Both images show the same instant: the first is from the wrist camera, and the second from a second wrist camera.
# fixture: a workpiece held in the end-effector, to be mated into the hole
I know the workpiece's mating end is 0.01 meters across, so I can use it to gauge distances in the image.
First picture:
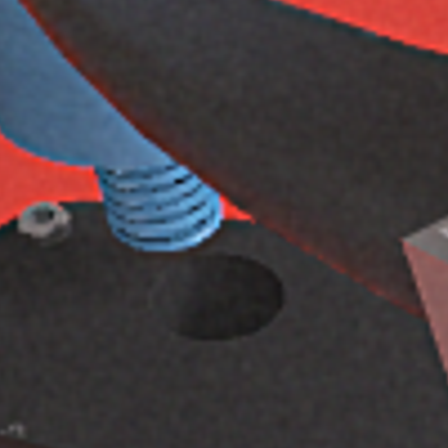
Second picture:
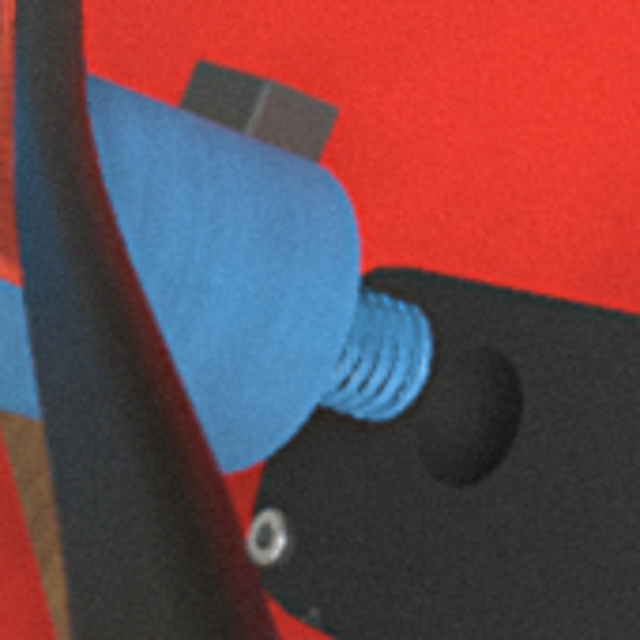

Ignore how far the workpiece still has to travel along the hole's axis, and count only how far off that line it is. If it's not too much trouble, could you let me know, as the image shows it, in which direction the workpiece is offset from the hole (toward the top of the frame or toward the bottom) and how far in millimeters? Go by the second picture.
Toward the top of the frame, 2 mm

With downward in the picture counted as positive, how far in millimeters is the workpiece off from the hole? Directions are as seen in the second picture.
-2 mm

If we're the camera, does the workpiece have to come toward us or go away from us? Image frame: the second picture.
toward us

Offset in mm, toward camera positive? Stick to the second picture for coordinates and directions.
-4 mm
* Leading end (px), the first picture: (165, 219)
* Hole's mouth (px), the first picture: (215, 295)
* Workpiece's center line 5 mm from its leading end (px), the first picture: (153, 171)
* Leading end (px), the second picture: (390, 362)
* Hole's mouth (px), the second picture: (468, 416)
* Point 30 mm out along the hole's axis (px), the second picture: (158, 311)
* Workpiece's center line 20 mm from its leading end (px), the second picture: (186, 291)
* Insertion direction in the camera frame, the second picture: [0.86, 0.29, 0.42]
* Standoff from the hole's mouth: 6 mm
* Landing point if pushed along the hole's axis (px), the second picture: (445, 381)
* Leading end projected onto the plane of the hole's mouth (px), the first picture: (179, 273)
